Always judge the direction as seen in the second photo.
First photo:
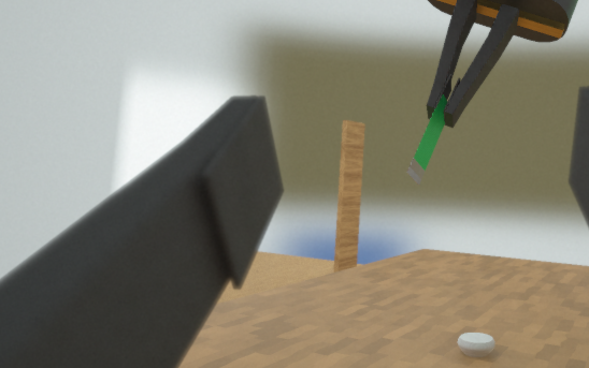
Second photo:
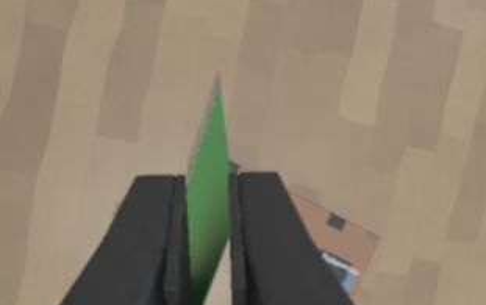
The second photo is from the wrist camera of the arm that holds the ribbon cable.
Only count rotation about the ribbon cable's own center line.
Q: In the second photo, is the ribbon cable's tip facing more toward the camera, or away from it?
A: Away
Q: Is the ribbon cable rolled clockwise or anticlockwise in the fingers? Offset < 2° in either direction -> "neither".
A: Clockwise
